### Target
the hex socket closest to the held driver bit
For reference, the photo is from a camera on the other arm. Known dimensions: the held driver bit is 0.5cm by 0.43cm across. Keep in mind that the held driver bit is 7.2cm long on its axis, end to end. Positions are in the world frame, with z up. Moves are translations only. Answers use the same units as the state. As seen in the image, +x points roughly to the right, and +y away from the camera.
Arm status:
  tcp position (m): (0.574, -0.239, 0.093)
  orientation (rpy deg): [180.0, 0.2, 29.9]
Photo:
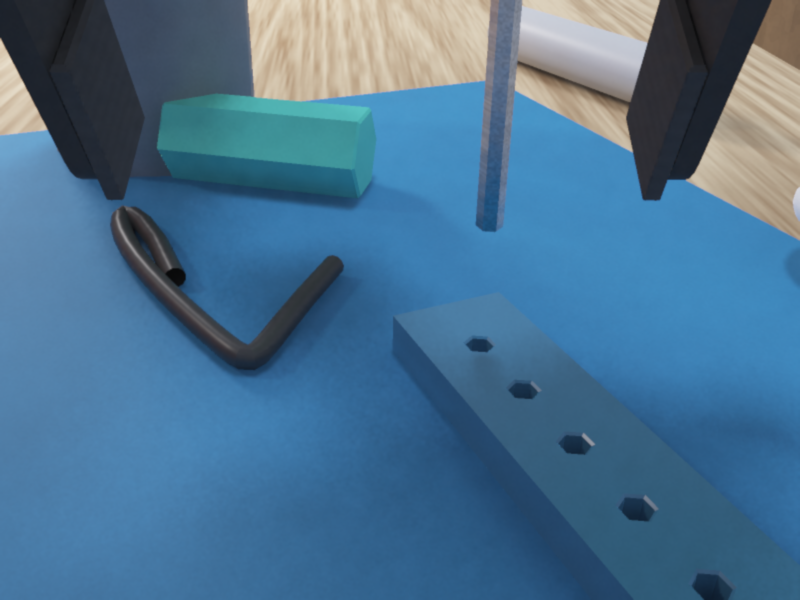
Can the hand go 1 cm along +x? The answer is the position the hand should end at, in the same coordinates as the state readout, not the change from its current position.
(0.584, -0.239, 0.093)
